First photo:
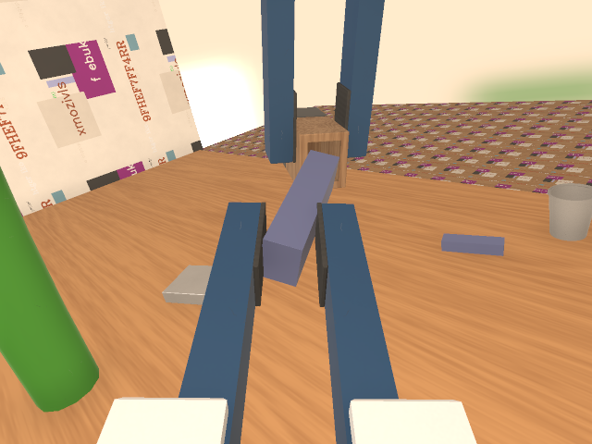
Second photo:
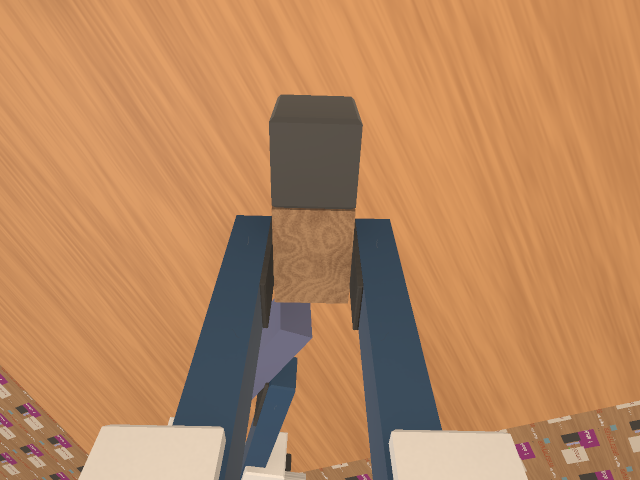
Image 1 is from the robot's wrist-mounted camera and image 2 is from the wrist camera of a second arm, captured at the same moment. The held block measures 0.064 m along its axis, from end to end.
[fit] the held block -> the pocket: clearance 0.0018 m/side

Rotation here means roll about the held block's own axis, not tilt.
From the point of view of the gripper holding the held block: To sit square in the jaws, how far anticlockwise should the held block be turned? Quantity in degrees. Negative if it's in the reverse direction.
6
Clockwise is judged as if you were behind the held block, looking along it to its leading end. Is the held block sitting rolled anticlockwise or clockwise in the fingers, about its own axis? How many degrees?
Clockwise, 6°
